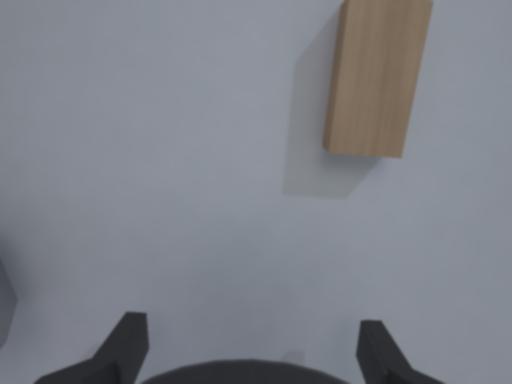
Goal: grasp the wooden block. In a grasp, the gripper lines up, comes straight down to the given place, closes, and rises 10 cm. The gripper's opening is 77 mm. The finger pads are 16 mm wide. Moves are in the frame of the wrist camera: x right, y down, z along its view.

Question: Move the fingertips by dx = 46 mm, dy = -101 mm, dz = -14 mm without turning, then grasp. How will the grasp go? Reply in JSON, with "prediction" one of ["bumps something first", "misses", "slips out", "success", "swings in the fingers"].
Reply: {"prediction": "success"}

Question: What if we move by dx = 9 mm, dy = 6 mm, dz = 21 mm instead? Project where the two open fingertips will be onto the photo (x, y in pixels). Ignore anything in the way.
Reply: (186, 324) and (364, 330)

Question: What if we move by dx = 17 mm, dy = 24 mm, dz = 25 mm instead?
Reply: (205, 361) and (379, 367)
